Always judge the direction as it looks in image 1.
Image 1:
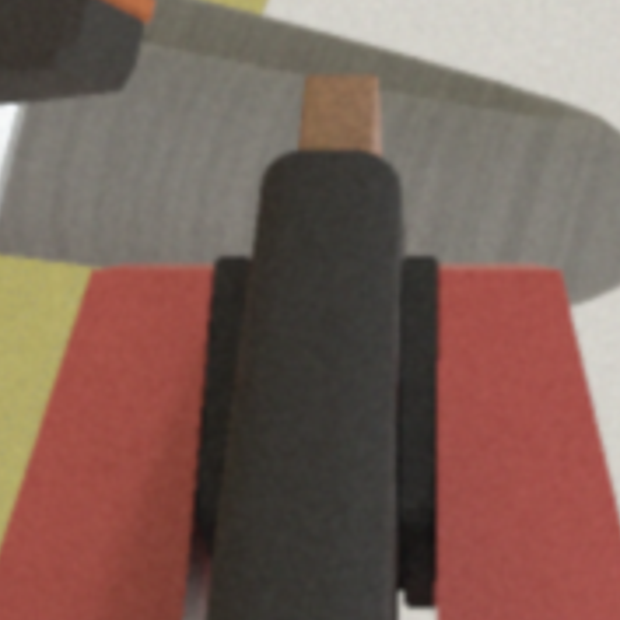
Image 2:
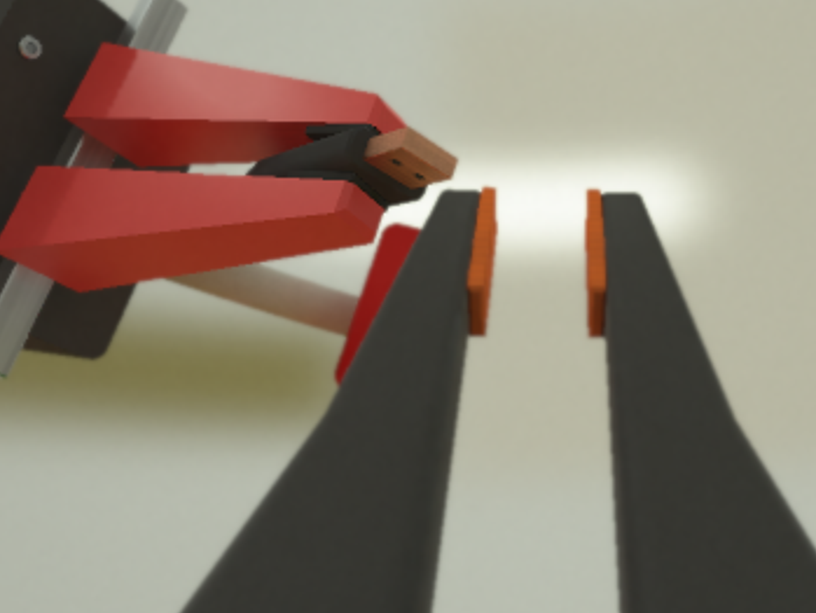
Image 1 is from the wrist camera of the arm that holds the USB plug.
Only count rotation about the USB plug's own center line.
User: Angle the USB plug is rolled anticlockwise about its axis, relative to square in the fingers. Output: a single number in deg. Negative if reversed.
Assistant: 0
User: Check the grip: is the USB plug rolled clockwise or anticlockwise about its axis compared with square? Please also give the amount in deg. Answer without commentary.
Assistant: 0°
